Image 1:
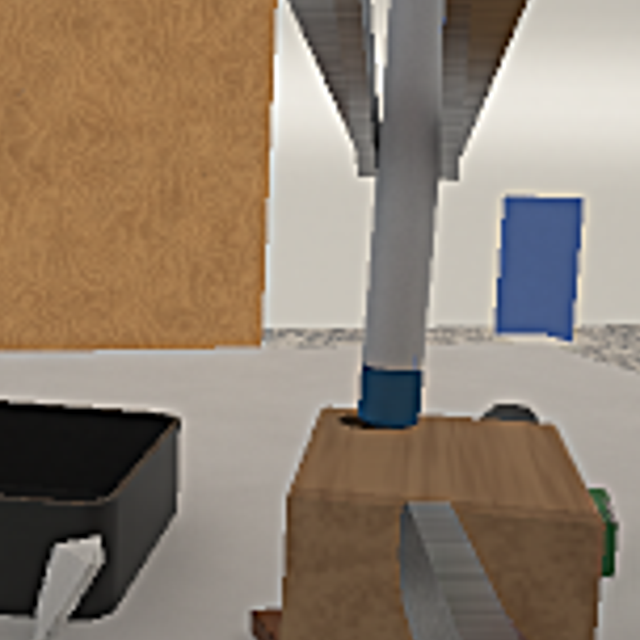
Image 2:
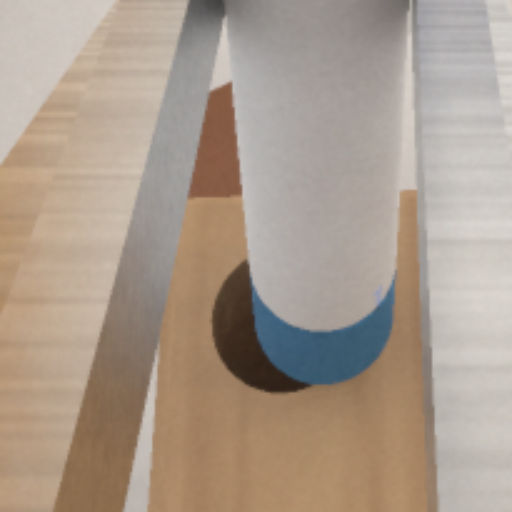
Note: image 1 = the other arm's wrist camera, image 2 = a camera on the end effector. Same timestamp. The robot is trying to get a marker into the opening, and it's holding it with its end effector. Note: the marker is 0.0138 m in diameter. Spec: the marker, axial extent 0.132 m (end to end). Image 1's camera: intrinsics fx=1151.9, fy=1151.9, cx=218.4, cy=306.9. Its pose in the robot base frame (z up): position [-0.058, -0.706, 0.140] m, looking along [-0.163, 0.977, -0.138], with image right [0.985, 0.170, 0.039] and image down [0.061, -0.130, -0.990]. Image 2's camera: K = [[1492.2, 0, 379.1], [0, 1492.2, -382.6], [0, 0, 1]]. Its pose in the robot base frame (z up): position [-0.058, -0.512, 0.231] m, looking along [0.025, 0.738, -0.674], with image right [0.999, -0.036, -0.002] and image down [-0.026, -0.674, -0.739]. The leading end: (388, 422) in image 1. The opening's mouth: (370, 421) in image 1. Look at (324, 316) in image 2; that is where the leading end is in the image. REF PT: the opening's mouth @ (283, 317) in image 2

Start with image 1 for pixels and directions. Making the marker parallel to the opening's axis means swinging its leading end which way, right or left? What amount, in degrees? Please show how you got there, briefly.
Leading end at (388, 422)
50 mm back along its center line: (405, 200)
If it were straight, that would be at (401, 200)
The difference has a component of 4.2 px right
At about 4.61 px/mm, that's 4.2 / 4.61 = 0.9 mm
Its rear end leans asin(0.9 / 50) = 1° that way, so its leading end points left
Answer: 1 deg right
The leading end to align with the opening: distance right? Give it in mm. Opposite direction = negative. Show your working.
Leading end at (388, 422), opening at (370, 421)
Gap along the axis ≈ 0.3 mm
Pushed straight in, it lands at (387, 423)
Its miss has a component of 18.0 px right
Scale that way ≈ 4.47 px/mm
Offset = 18.0 / 4.47 = 4.0 mm
Answer: -4.0
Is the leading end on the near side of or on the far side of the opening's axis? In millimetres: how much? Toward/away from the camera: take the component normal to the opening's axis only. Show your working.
Image 1: leading end at (388, 422), opening at (370, 421)
Image 2: leading end at (324, 316), opening at (283, 317)
Let g be the gap along the axis, d the offset away from image 1's camera, and s the offset to the right in image 1
s ≈ 4.0 mm
In image 1 it looks 0.2 mm out along the axis: 0.97 g + 0.23 d = 0.2
In image 2 it looks -0.5 mm out along the axis: 0.39 g + 0.92 d - 0.09 s = -0.5
Solving: g = 0.3 mm, d = -0.3 mm
Answer: 0.3 mm to the near side
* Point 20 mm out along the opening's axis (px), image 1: (375, 334)
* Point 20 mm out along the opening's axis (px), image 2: (273, 223)
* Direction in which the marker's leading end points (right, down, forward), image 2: [-0.02, 0.74, 0.67]
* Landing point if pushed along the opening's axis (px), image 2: (324, 317)
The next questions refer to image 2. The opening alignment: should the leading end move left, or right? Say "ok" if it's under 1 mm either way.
Left
